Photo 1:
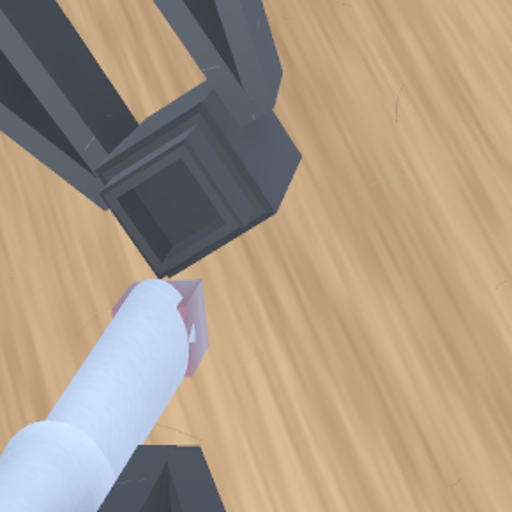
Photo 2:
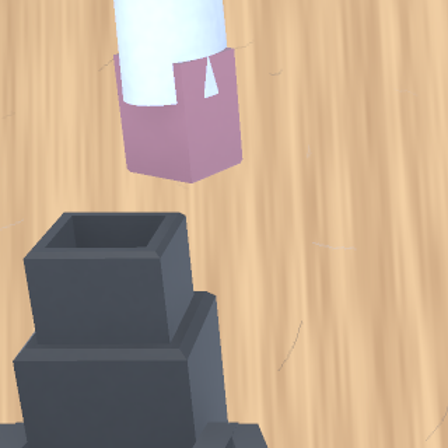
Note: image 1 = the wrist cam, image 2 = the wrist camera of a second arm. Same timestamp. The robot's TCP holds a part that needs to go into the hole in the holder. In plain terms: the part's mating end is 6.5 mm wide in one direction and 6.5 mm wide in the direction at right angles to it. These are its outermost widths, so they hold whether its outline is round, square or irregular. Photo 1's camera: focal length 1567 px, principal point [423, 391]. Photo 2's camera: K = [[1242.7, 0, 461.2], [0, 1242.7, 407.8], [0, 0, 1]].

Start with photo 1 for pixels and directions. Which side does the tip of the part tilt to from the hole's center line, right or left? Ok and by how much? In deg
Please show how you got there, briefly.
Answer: Tip at [171, 312]
30 mm back along its center line: [96, 429]
If it were straight, that would be at [103, 433]
The difference has a component of 5.8 px left
At about 13.11 px/mm, that's 5.8 / 13.11 = 0.4 mm
Its rear end leans asin(0.4 / 30) = 1° that way, so its tip points right
So: right, 1 deg
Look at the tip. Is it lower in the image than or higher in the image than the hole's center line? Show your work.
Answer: Tip at [171, 312], hole at [171, 211]
Gap along the axis ≈ 2.7 mm
Pushed straight in, it lands at [176, 304]
Its miss has a component of 93.0 px down in the image
Scale that way ≈ 10.25 px/mm
Offset = 93.0 / 10.25 = 9.1 mm
So: lower
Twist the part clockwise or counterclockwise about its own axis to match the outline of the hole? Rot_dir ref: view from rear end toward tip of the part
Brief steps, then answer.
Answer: Across its tip, its midline runs from [137, 314] to [206, 311]
Matched to the hole, that would run from [143, 329] to [200, 295]
So it's rolled about 29° clockwise
So: counterclockwise
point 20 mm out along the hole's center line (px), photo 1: [128, 271]
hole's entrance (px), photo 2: [107, 231]
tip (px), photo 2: [185, 167]
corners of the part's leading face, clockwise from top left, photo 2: [127, 172], [180, 151], [242, 163], [192, 184]
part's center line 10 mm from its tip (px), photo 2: [173, 40]
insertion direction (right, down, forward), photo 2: [0.00, 0.89, 0.45]
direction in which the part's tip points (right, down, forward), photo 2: [-0.01, 0.88, 0.47]
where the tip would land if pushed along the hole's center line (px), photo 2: [189, 199]
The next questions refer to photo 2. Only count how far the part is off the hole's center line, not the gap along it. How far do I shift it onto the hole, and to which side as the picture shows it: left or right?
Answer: 6.5 mm to the left
